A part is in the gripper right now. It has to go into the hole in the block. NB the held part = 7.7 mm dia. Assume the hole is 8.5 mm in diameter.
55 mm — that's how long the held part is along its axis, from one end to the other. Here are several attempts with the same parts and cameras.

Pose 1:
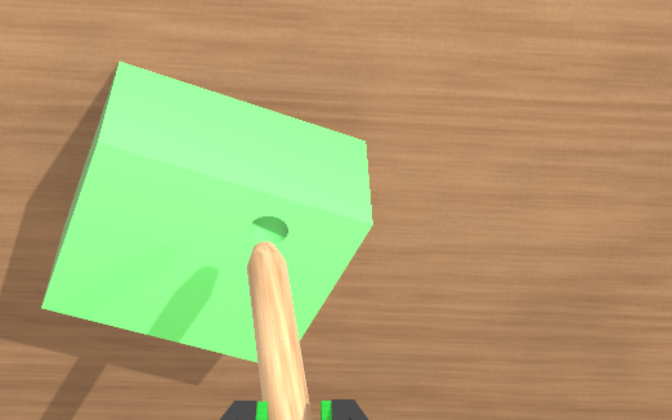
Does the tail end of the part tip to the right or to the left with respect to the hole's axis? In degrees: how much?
Right, 8 degrees
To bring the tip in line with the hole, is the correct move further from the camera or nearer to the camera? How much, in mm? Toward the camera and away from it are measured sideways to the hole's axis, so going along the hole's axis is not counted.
Further, 9 mm

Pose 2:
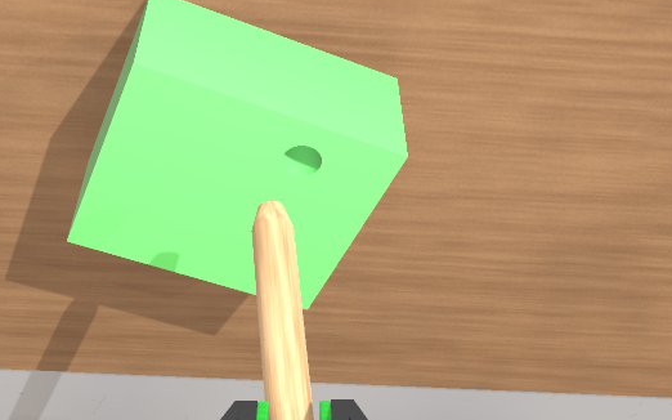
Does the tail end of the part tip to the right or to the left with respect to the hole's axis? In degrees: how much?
Right, 6 degrees
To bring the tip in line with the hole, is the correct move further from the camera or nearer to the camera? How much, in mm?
Further, 10 mm
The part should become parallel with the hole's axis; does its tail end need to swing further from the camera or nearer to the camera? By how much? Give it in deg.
Nearer, 19 degrees

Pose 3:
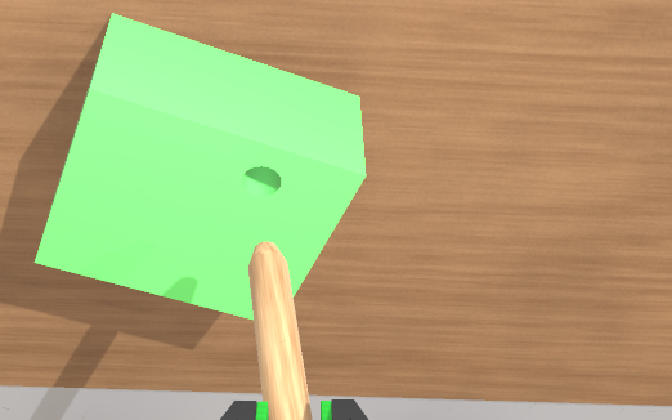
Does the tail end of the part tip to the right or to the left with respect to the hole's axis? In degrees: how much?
Right, 7 degrees
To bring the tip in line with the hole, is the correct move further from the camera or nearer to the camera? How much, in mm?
0 mm

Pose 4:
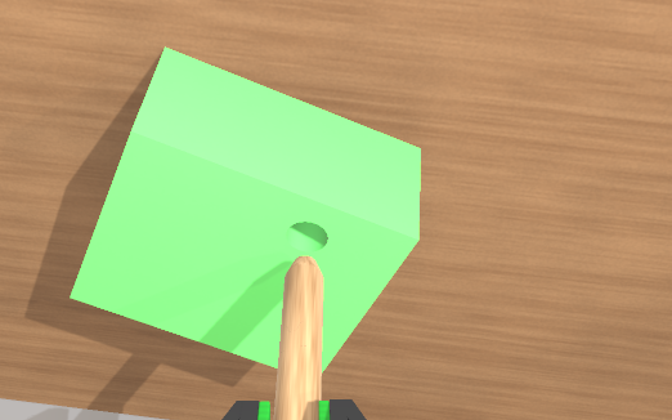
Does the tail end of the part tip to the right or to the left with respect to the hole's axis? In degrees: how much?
Right, 4 degrees
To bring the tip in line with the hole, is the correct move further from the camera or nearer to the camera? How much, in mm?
Nearer, 3 mm
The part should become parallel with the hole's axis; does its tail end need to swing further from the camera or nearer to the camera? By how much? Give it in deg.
Further, 6 degrees

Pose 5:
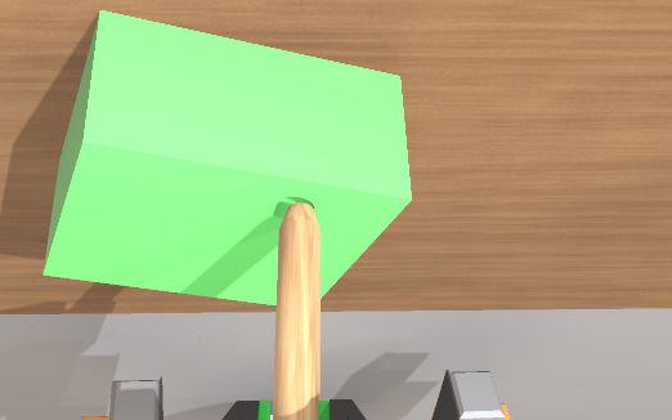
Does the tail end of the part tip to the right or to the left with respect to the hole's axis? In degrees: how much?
Left, 2 degrees
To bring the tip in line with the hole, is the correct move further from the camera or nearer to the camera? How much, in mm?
0 mm
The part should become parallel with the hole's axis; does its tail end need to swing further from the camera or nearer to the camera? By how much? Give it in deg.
0 degrees
